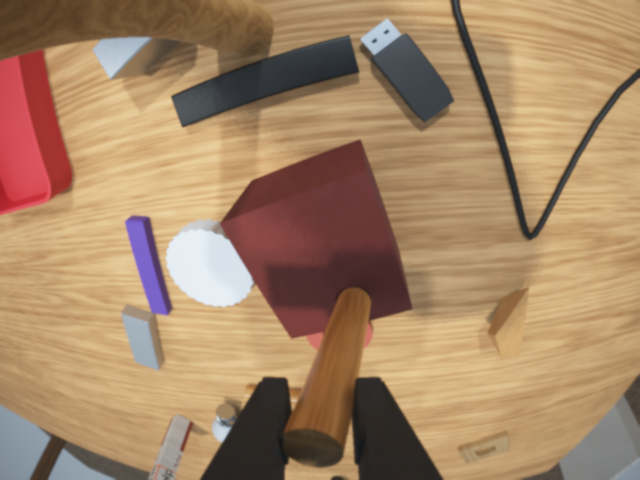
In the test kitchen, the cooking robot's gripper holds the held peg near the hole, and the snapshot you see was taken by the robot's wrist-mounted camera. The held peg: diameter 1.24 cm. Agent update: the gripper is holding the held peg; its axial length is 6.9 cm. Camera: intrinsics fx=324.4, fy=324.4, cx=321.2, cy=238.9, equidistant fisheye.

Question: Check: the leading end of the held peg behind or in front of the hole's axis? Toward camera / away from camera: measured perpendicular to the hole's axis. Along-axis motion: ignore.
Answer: In front
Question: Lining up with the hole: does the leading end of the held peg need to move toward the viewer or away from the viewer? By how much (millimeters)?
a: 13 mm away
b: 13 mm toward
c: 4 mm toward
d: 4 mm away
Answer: d
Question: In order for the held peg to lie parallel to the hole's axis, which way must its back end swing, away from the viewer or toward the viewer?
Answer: Away
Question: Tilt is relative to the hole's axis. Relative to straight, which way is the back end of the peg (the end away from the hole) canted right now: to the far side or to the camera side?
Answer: Camera side
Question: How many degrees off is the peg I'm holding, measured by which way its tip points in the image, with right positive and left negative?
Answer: 7°
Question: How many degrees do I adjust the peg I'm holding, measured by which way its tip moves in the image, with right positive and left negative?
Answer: -7°
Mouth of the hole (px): (353, 301)
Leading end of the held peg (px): (354, 302)
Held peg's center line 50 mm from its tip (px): (329, 390)
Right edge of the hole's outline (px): (371, 301)
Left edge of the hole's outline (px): (335, 301)
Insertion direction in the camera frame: [0.07, -0.50, 0.86]
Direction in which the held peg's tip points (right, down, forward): [0.20, -0.24, 0.95]
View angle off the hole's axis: 41 degrees
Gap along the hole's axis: 6 mm
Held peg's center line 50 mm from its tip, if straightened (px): (354, 426)
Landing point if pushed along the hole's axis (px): (354, 292)
